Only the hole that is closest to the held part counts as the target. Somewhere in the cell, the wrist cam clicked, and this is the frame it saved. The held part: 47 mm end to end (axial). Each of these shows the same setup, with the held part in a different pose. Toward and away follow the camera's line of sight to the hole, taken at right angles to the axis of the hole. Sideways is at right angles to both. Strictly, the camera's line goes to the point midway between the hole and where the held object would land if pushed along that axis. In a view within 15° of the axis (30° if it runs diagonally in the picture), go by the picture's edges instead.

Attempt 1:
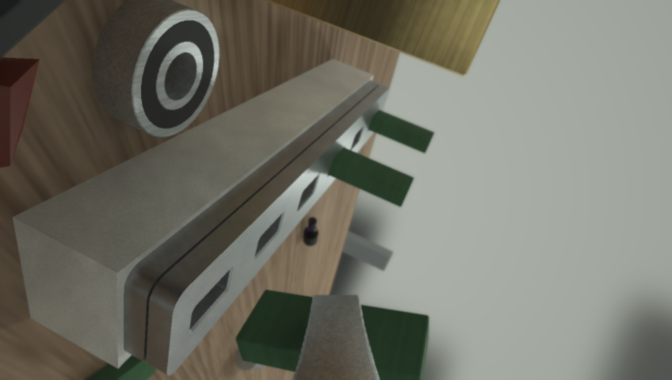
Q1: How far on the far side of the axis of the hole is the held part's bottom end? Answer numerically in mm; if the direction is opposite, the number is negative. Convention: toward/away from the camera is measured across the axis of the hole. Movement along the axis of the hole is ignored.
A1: -5.0
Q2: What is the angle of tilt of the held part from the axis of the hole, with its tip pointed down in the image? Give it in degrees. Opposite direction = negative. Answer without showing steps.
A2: +14
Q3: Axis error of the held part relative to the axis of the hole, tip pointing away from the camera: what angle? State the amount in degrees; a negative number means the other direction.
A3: +16
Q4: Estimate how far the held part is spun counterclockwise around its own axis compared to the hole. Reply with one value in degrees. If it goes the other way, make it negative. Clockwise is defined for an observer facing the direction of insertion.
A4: +4
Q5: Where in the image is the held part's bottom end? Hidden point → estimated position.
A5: (254, 323)
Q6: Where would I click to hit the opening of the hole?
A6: (212, 298)
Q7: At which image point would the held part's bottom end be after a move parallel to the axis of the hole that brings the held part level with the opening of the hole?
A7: (206, 298)

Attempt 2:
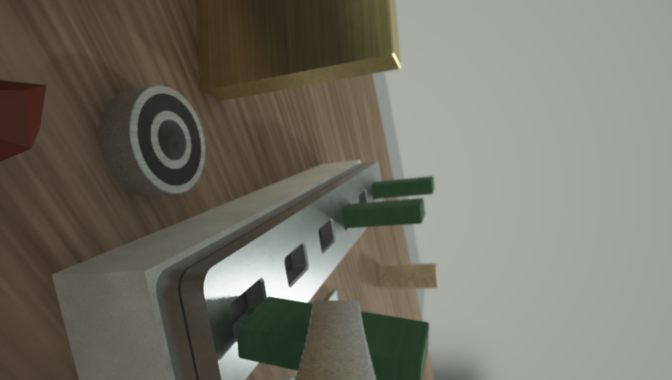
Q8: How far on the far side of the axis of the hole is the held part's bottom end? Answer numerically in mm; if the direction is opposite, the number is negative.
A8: -3.2
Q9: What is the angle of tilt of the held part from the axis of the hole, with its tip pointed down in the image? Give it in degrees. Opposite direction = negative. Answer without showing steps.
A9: -9
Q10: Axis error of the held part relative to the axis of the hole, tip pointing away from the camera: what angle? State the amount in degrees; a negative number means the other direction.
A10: -3
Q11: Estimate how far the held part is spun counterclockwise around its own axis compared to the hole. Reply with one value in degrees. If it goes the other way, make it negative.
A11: +2
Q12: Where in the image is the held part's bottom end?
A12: (254, 325)
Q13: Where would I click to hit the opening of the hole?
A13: (250, 307)
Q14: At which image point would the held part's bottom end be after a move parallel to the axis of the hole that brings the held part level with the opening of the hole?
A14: (243, 324)

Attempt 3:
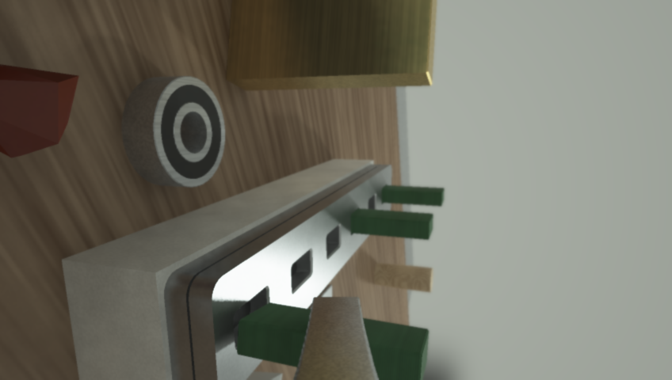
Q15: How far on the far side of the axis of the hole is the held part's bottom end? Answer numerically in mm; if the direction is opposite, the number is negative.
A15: -4.2
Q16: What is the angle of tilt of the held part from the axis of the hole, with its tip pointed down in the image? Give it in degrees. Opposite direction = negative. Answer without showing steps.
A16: -1
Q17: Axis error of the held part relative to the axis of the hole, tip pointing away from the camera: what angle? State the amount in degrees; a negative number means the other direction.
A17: -1
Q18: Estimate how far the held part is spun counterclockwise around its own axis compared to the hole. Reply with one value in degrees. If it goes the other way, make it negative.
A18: -11
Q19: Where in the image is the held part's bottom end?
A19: (254, 326)
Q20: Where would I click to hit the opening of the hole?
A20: (253, 315)
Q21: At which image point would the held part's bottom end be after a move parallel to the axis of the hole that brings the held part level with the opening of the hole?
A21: (244, 324)

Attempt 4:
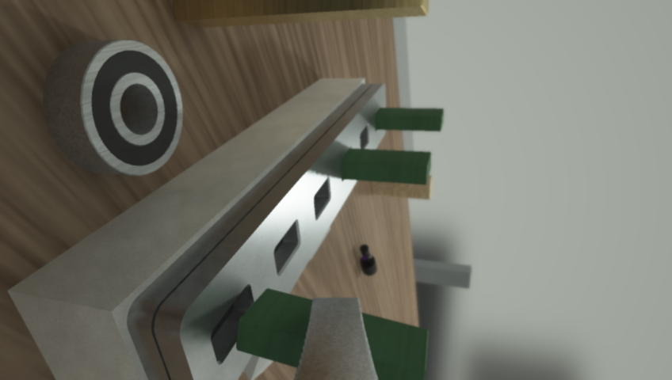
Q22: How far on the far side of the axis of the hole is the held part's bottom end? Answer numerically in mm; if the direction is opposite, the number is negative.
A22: +2.1
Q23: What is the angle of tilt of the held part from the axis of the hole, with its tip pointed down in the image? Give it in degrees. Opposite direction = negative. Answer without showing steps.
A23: -4
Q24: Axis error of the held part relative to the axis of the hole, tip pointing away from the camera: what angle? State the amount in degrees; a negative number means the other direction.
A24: -8
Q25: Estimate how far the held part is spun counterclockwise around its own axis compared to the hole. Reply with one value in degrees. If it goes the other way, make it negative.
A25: -14
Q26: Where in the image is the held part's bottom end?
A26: (252, 316)
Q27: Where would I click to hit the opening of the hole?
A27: (235, 322)
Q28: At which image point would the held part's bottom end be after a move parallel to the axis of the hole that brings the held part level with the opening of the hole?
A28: (240, 314)

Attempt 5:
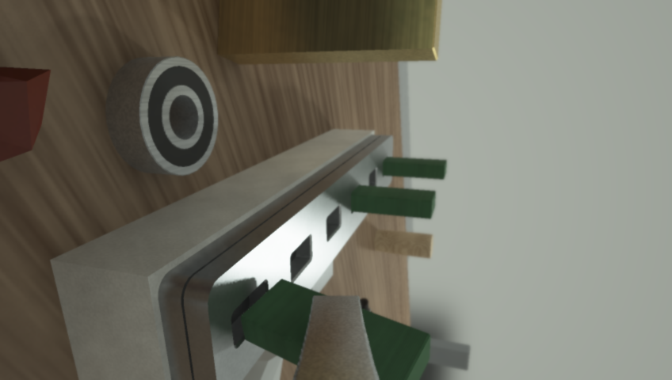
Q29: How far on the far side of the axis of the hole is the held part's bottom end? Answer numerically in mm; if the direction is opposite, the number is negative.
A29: +2.2
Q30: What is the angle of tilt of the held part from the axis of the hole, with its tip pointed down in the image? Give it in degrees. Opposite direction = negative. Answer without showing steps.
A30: -10
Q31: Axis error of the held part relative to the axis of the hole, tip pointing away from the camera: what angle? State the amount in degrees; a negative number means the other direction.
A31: +9
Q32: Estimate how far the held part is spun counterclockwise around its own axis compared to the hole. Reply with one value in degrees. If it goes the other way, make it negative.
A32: +11
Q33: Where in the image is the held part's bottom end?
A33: (263, 307)
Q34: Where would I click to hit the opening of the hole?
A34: (252, 311)
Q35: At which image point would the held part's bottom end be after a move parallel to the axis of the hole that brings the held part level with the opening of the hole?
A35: (257, 306)

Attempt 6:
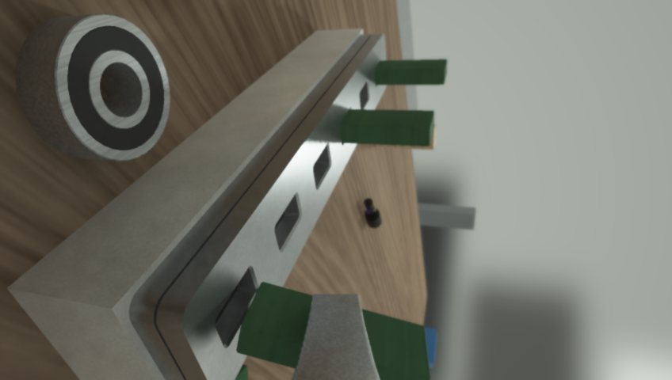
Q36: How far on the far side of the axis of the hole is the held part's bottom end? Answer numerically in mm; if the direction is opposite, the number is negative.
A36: -1.3
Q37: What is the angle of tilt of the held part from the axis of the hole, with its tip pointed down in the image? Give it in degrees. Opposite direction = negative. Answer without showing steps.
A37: -5
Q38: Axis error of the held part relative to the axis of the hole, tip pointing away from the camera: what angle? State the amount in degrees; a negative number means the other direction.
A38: -19
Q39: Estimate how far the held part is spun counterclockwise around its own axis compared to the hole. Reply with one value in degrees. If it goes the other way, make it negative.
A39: -13
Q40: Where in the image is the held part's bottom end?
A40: (249, 314)
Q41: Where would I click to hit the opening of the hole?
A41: (239, 305)
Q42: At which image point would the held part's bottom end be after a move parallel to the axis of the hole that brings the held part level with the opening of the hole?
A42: (235, 312)

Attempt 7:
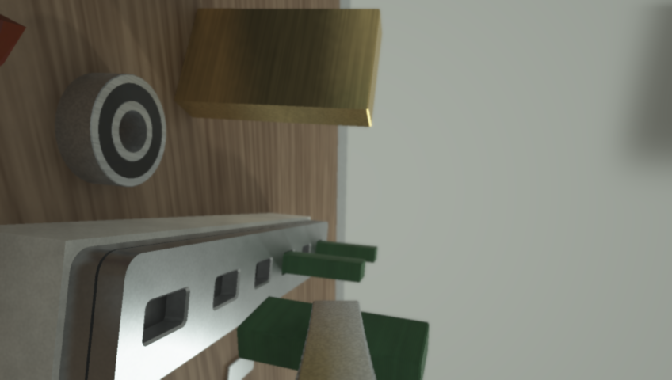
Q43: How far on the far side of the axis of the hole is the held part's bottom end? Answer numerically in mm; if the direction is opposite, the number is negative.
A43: +9.0
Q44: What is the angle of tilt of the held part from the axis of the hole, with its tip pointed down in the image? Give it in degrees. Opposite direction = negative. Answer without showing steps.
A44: -2
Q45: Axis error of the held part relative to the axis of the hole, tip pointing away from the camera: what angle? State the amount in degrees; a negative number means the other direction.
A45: +6
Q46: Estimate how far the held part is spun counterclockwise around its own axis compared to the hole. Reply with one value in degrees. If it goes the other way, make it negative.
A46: +16
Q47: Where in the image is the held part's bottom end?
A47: (254, 325)
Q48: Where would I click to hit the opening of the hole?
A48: (168, 314)
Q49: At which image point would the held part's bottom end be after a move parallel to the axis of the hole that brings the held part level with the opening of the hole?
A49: (184, 314)

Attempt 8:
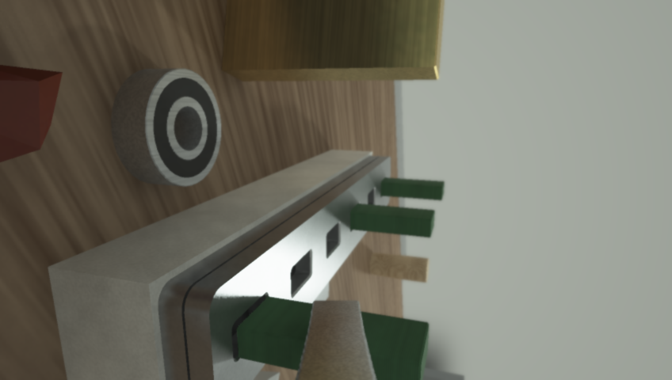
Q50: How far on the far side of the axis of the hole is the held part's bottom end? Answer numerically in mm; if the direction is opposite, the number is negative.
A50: 0.0
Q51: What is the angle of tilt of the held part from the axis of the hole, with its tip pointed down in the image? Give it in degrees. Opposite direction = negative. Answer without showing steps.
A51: 0
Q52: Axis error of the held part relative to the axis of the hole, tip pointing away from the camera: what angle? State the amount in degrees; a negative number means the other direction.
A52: 0
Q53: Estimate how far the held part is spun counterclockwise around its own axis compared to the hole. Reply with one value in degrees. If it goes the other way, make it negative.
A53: 0
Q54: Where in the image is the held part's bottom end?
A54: (254, 325)
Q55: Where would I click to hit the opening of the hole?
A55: (252, 324)
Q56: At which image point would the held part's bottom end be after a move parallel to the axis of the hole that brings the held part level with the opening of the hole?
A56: (252, 324)
